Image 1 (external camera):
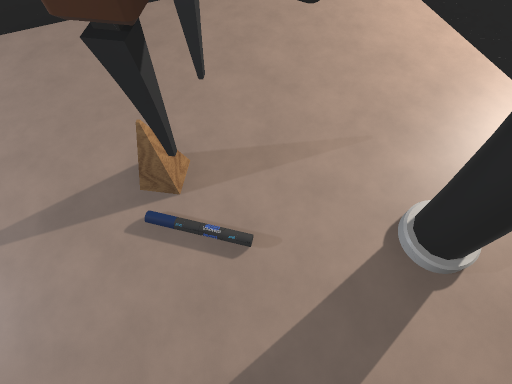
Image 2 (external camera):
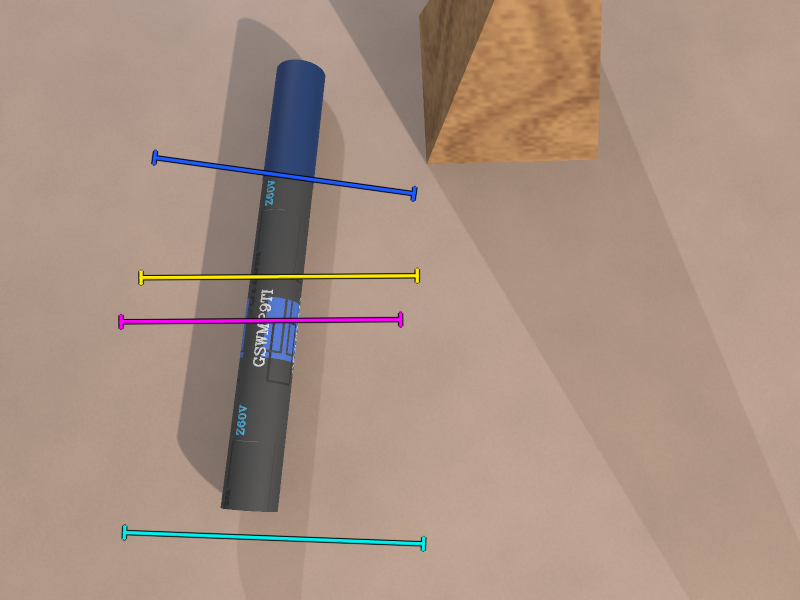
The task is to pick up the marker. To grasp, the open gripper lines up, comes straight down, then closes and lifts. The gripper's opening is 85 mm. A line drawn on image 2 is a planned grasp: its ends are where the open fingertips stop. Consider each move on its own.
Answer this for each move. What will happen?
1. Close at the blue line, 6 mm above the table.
It's held firmly, and lifts cleanly.
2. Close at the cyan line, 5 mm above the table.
The fingers miss it, and close on air.
